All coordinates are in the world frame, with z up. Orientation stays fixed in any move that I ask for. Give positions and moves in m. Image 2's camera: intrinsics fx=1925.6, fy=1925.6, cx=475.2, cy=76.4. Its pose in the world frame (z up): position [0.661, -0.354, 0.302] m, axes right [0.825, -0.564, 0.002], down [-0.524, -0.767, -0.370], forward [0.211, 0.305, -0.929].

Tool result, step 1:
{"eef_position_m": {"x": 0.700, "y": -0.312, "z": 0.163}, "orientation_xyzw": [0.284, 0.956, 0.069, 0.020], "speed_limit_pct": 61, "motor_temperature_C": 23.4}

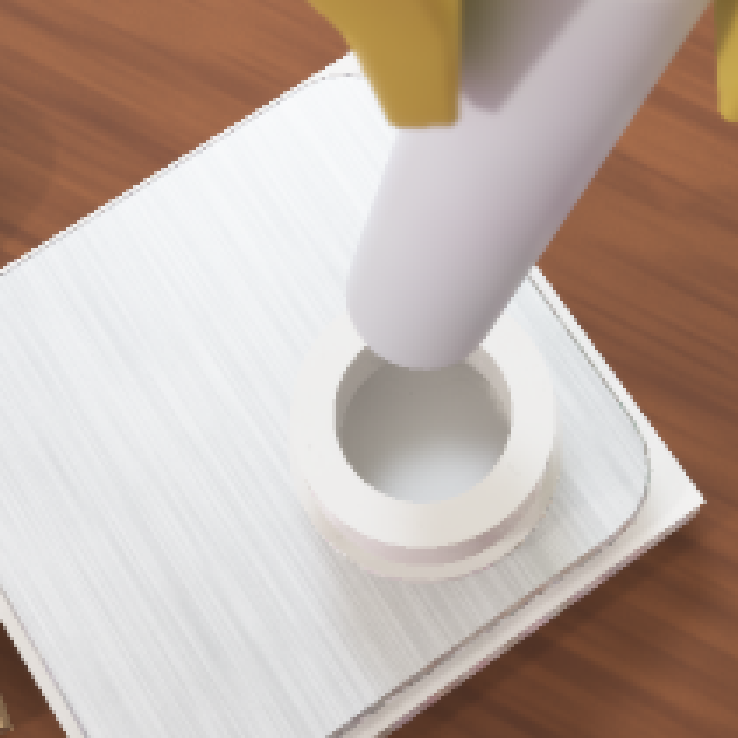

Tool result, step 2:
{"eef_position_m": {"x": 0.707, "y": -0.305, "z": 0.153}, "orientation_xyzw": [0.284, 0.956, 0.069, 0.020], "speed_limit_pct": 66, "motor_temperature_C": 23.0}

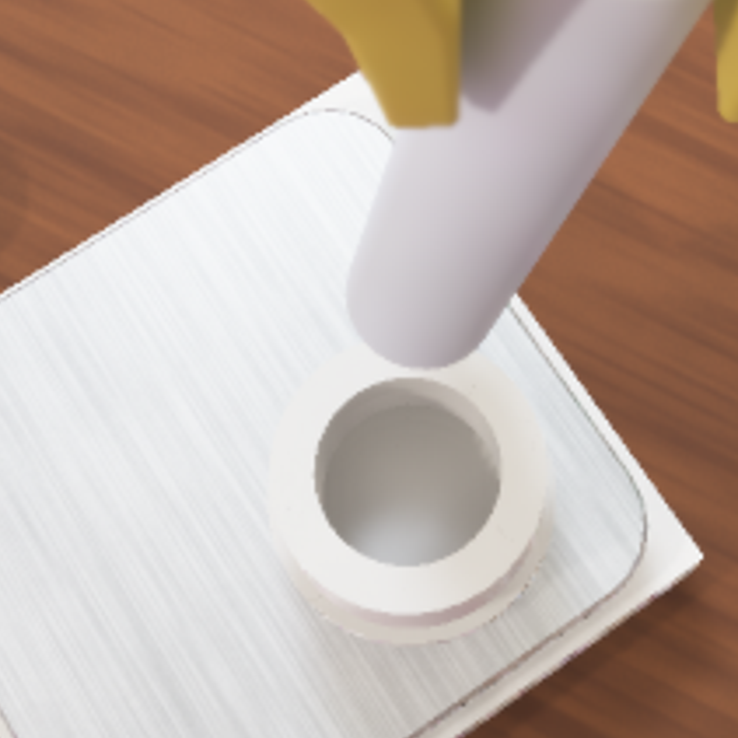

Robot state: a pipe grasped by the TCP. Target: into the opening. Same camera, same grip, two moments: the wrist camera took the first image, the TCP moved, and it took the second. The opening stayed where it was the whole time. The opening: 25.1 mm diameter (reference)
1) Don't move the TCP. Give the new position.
{"x": 0.707, "y": -0.305, "z": 0.153}
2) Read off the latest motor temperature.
23.0 C
